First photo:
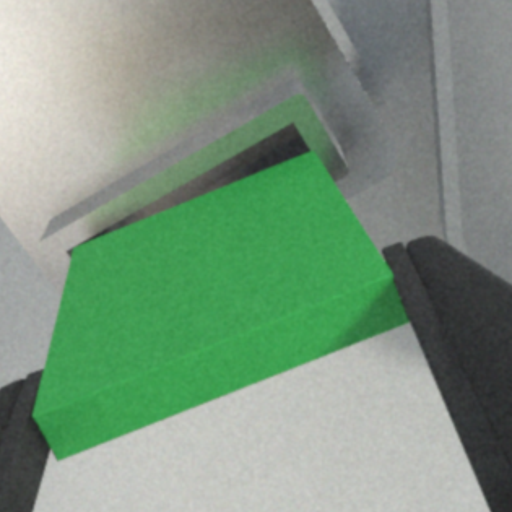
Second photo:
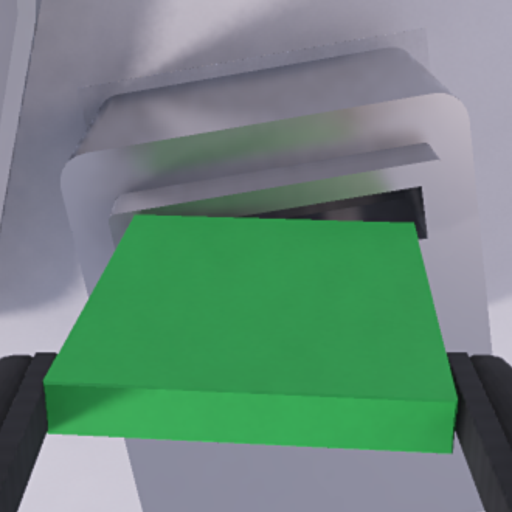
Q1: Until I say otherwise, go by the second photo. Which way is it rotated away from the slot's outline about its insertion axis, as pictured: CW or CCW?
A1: CW

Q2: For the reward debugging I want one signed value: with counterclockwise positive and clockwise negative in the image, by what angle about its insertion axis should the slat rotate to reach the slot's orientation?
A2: 9.7°

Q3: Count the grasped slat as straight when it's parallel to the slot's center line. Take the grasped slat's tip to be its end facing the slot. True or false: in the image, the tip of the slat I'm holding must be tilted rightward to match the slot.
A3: False

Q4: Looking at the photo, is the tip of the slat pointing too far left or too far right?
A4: It's pointing too far right.

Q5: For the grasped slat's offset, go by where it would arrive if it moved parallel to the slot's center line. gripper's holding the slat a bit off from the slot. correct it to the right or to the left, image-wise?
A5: to the right

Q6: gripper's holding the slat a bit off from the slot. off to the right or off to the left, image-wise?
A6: to the left

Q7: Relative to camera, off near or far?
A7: Near

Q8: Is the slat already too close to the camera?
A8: Yes
